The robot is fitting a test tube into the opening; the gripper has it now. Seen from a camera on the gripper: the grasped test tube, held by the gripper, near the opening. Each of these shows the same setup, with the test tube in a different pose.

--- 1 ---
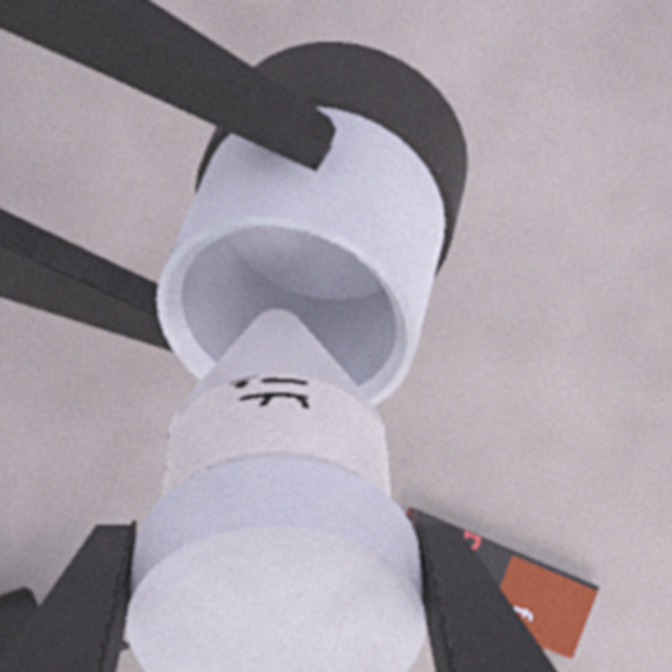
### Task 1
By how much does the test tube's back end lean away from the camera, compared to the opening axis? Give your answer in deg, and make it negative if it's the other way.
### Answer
-9
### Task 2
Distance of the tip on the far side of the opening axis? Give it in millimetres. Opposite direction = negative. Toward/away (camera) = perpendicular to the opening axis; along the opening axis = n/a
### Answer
-0.4
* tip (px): (277, 329)
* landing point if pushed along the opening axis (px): (279, 321)
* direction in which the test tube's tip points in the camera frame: [0.01, -0.71, 0.70]

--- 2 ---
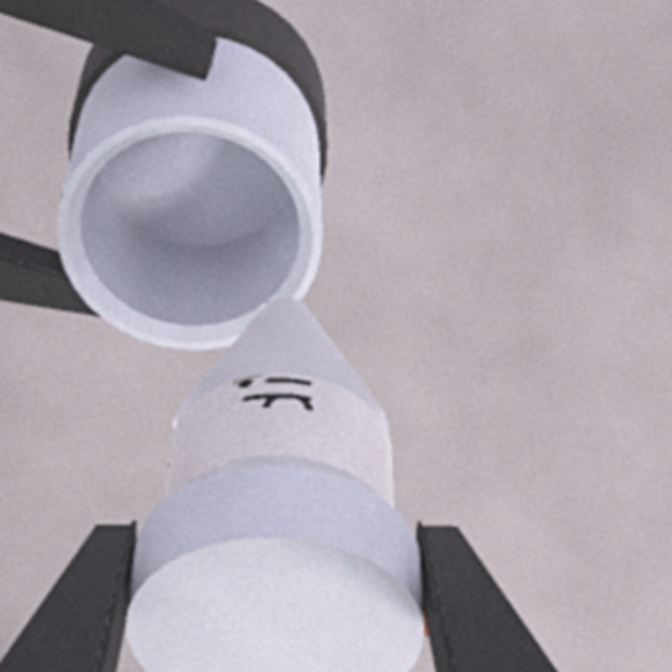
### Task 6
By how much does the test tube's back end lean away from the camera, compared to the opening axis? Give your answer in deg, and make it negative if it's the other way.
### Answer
5
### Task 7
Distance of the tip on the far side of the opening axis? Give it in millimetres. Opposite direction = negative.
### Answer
5.6
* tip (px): (284, 317)
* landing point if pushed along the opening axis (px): (284, 277)
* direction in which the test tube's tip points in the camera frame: [0.03, -0.75, 0.66]
